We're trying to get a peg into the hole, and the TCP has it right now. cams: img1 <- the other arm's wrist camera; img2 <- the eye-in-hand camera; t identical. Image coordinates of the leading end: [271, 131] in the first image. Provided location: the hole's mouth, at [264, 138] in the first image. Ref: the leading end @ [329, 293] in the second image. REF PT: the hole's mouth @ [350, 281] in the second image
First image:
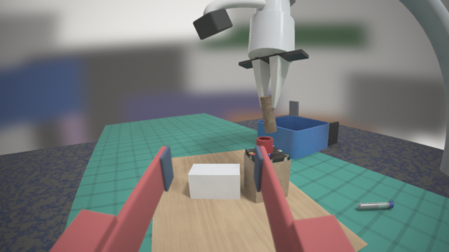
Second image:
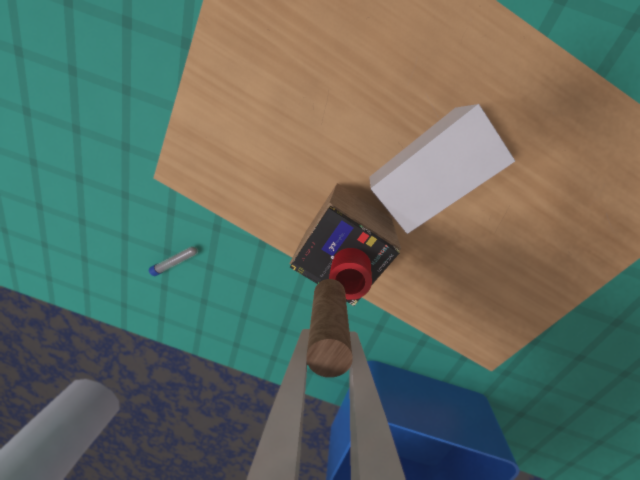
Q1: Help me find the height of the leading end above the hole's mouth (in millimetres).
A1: 12.4 mm
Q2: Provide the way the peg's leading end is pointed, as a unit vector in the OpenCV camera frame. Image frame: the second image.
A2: [0.04, -0.29, 0.96]
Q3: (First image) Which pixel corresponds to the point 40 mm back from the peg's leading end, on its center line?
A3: [266, 103]
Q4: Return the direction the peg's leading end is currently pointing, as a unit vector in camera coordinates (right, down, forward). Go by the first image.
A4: [0.19, 0.96, 0.22]
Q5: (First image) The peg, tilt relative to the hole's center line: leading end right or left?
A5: Right
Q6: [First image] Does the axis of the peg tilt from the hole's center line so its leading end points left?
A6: No
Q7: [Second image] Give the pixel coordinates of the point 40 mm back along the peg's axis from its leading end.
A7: [329, 341]
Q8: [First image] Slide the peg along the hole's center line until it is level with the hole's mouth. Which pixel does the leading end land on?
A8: [270, 139]
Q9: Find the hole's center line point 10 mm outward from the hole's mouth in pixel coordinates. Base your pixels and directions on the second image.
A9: [349, 291]
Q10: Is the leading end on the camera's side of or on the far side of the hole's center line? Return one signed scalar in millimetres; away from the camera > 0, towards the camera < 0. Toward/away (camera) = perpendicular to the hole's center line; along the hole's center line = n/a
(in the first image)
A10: -5.4
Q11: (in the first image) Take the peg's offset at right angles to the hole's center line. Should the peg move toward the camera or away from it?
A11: away
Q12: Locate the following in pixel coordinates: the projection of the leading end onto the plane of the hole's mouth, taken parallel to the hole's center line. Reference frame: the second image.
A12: [331, 281]
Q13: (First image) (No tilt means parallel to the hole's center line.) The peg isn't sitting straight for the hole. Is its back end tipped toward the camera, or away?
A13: Toward
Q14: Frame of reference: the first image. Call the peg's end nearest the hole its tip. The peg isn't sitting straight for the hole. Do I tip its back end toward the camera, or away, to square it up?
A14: Away
